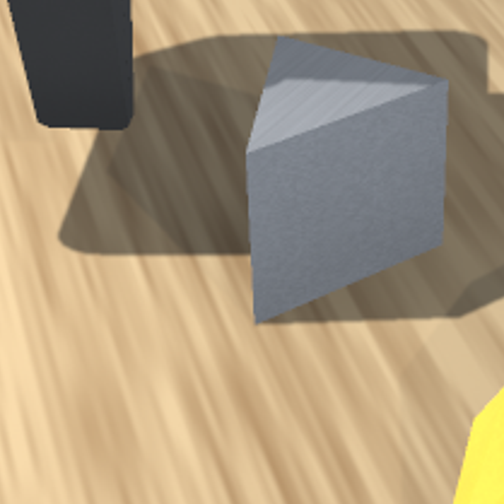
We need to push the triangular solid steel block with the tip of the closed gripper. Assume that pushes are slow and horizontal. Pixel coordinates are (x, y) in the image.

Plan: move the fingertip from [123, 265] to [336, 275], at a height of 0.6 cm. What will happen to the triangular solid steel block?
It slides, and turns counterclockwise by about 55° (seen from above).
